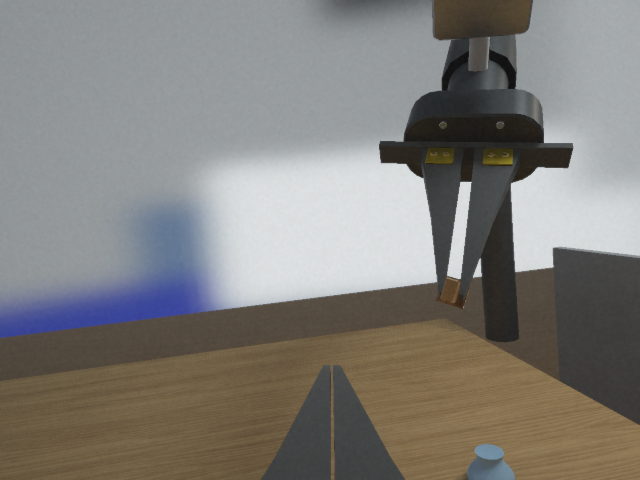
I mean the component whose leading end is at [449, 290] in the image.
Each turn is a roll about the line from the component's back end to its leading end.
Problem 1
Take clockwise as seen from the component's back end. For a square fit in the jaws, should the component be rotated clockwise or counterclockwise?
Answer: clockwise
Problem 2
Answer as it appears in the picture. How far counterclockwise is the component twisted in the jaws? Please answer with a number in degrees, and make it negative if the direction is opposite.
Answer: -11
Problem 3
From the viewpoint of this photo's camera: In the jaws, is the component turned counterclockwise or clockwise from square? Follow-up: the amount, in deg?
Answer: clockwise, 11 deg
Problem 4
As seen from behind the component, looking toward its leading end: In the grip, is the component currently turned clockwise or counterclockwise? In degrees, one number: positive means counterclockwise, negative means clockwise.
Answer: 11
